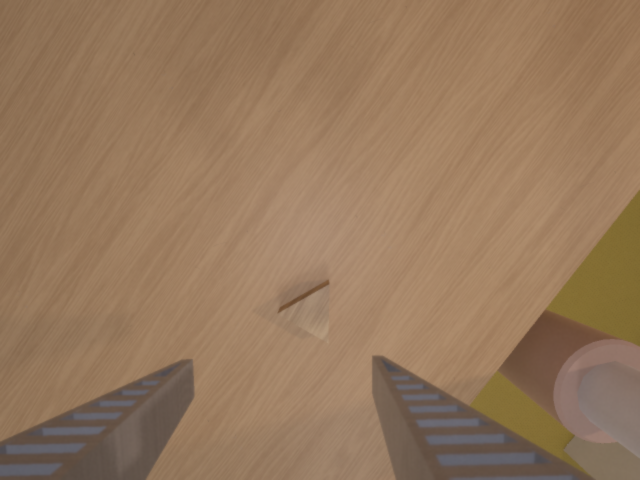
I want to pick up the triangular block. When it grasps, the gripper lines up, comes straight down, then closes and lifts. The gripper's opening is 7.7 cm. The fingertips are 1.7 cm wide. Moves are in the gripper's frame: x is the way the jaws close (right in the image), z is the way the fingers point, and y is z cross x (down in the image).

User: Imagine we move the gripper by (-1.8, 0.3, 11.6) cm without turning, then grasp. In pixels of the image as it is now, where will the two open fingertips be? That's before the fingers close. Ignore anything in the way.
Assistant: (232, 303) and (323, 302)

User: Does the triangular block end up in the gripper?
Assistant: No.

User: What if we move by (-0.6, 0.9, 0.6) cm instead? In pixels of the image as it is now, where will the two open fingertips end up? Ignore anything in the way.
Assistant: (187, 390) and (357, 387)

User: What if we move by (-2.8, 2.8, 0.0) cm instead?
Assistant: (132, 441) and (308, 437)
